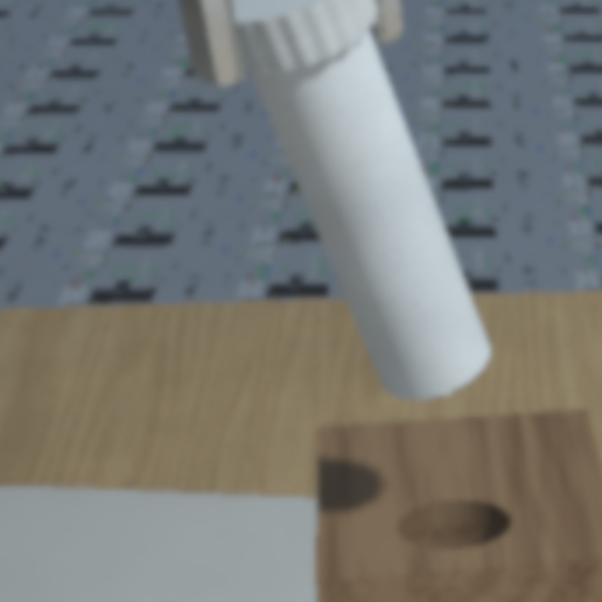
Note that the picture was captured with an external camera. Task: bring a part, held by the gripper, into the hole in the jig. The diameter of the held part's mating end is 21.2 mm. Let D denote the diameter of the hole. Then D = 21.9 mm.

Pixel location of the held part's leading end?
(437, 368)
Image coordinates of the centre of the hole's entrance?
(454, 524)
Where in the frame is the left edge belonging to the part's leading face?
(388, 381)
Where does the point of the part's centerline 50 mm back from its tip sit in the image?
(349, 150)
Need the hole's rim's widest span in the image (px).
114 px
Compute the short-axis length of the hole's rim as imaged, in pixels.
49 px
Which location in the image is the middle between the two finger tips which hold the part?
(302, 60)
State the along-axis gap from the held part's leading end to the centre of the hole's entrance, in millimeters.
33.6 mm
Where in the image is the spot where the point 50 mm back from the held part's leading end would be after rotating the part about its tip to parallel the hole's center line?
(427, 115)
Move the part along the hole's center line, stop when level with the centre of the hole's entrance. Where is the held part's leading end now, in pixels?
(443, 526)
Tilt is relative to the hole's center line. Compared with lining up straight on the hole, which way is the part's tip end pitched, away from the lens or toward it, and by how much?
Away from the lens, 13°
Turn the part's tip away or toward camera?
toward
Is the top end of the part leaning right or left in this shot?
Left.
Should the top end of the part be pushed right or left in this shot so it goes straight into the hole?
Right.
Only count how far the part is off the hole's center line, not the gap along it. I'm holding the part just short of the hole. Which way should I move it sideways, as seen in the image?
Right.
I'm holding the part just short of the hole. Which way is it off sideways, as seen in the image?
Left.
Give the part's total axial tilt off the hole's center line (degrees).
20°
